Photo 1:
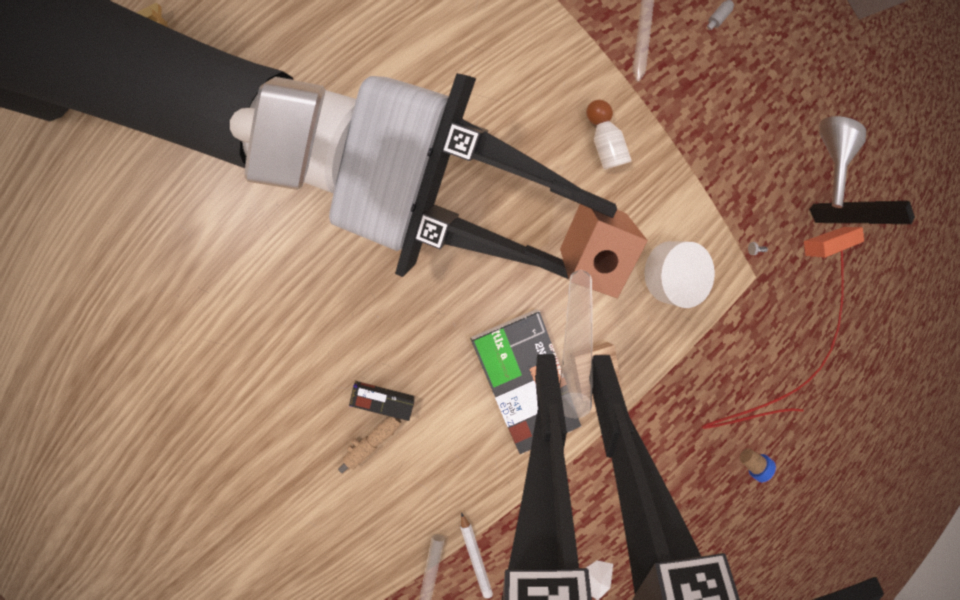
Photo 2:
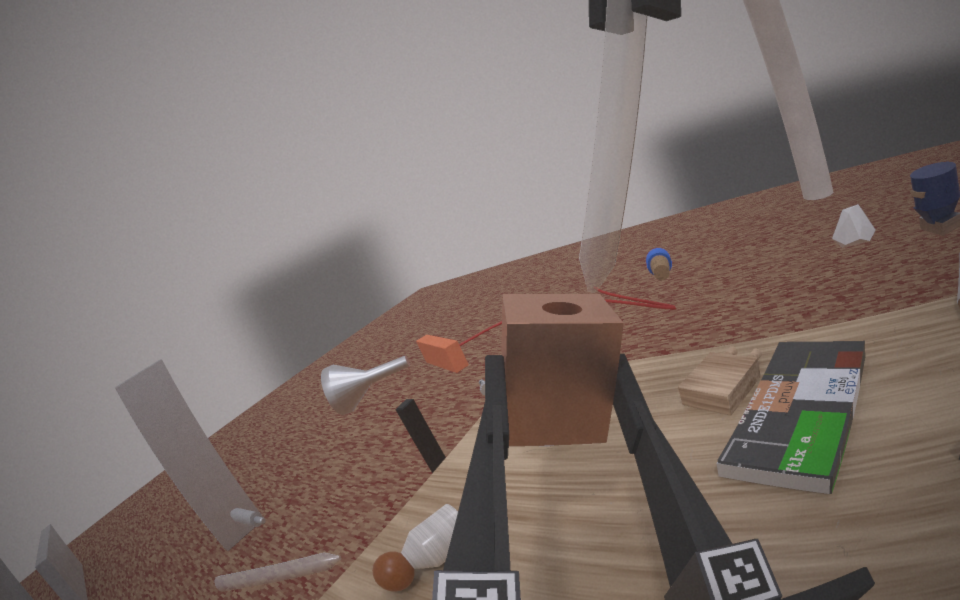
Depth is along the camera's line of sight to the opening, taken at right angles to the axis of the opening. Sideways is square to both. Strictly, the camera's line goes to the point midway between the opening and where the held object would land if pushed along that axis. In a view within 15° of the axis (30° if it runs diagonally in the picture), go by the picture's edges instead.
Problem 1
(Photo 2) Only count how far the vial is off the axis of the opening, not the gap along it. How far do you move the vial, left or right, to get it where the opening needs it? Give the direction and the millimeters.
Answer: 9 mm left
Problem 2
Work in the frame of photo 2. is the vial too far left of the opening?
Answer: no
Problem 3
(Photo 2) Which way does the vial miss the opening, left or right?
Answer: right
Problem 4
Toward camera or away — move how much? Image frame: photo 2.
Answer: 12 mm away from the camera.
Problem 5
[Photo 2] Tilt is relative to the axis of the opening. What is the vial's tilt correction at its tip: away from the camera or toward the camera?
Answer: The tip needs 8° toward the camera.
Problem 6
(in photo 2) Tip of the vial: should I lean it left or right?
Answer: Right.
